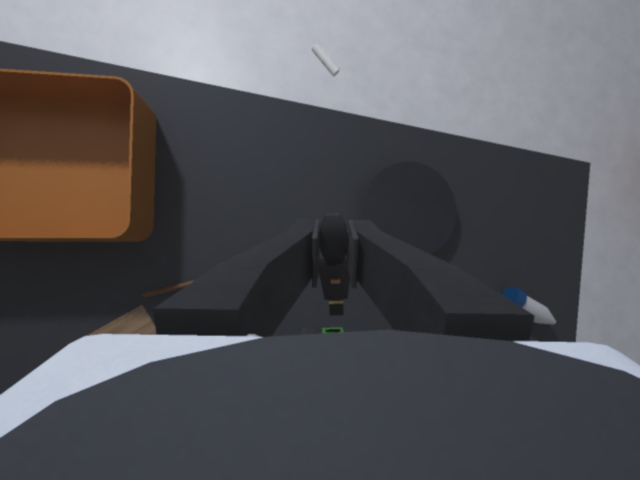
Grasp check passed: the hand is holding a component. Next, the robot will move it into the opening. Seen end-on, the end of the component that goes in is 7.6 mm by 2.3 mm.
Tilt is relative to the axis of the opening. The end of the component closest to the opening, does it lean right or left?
It leans right.

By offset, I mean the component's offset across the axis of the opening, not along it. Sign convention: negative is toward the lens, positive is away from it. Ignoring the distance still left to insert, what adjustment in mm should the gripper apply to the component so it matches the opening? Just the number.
-6.6

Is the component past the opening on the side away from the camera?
Yes

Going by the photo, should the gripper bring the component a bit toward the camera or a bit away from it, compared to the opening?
A bit toward the camera, 6.6 mm.

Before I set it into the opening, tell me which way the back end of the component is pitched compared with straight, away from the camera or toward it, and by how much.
Away from the camera by 2°

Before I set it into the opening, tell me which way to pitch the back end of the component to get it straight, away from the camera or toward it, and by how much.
Toward the camera by 2°

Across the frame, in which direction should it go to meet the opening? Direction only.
left
